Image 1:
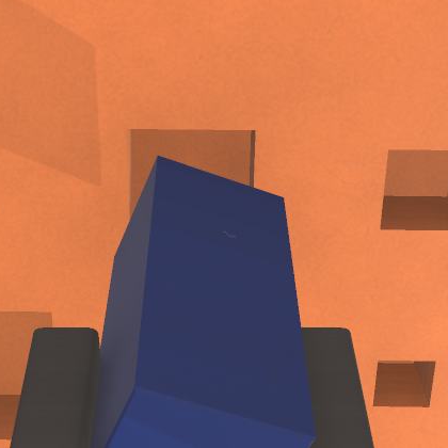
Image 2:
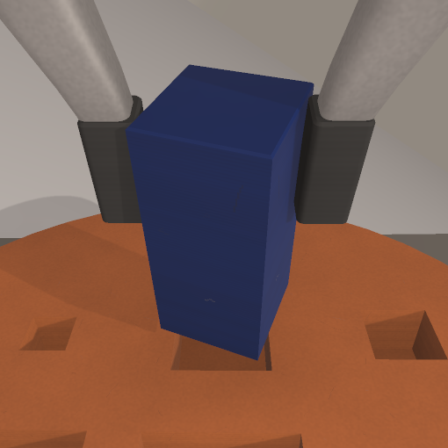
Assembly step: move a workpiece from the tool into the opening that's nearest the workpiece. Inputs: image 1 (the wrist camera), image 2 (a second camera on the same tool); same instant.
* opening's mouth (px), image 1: (190, 188)
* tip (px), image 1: (196, 226)
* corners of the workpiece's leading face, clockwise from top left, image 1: (157, 154), (283, 196), (232, 291), (114, 254)
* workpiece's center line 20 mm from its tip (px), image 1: (195, 298)
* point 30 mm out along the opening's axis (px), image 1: (186, 266)
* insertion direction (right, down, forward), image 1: [0.02, -0.40, 0.92]
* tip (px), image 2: (226, 306)
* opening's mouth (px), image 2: (221, 333)
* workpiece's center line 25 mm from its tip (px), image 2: (225, 232)
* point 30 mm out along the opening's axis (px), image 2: (219, 241)
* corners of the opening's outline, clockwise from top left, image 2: (178, 301), (265, 301), (272, 370), (170, 370)
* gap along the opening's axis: 12 mm
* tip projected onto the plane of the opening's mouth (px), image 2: (227, 339)
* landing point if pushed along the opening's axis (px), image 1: (197, 198)

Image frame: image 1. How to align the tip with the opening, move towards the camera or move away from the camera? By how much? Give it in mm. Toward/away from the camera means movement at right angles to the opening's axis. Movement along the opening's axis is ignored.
2 mm towards

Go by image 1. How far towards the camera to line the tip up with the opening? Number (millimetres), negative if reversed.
2

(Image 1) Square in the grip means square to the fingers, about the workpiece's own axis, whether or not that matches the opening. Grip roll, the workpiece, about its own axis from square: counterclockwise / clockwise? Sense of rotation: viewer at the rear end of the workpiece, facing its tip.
clockwise

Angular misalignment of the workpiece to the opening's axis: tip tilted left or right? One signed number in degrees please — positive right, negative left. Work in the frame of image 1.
-1

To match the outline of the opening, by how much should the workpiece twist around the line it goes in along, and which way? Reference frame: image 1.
Anticlockwise, 21°.

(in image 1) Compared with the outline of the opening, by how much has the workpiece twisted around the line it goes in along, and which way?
Clockwise, 21°.

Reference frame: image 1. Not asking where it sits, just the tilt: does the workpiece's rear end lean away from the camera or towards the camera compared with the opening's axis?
away
